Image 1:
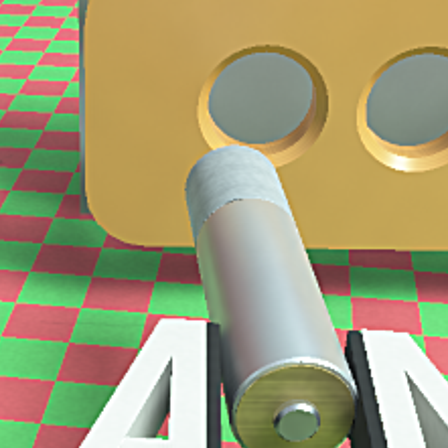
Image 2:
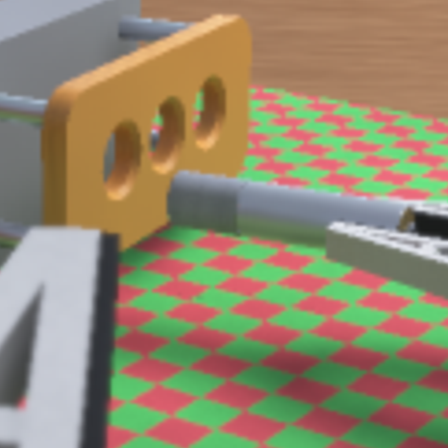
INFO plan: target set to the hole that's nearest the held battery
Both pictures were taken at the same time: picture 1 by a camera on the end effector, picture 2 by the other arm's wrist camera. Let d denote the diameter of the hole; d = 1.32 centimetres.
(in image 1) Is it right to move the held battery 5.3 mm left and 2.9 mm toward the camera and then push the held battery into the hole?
No. That move goes the wrong way. Tilt the held battery's back end 3° left, pivoting on its leading end. Shift the held battery 5.3 mm right and 2.9 mm toward the camera. Then push it straight in.
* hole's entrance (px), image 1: (262, 109)
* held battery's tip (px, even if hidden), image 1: (231, 187)
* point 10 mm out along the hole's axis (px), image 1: (270, 140)
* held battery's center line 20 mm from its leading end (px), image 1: (255, 272)
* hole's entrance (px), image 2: (122, 159)
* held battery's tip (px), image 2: (176, 198)
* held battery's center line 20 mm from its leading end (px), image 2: (277, 213)
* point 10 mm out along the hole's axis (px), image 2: (169, 167)
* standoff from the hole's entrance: 13.9 mm
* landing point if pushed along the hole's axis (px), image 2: (111, 186)
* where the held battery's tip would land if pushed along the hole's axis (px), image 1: (223, 141)
